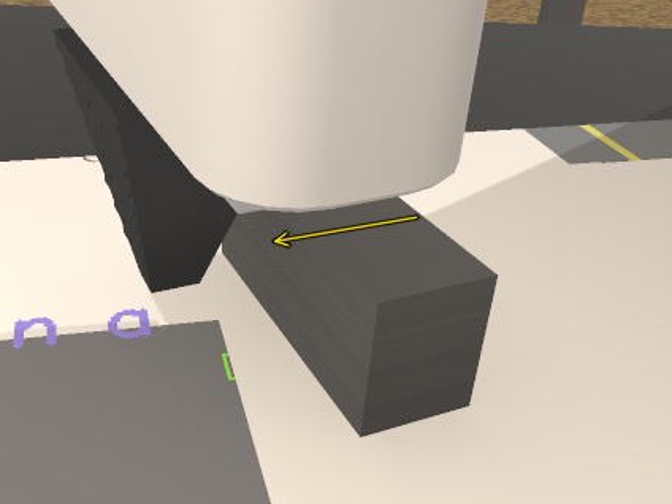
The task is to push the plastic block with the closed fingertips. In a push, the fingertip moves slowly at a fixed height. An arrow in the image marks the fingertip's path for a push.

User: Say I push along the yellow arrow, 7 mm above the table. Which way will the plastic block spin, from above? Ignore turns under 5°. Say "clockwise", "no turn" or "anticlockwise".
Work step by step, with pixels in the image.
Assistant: The push goes from [417, 217] to [275, 241].
In the image, it goes mostly left.
The center of mass is at [333, 261]. Projected to the push's height, it's at [330, 292].
The push's line passes above the center of mass.
Pushing left, above the center of mass, turns it counterclockwise.
Answer: anticlockwise
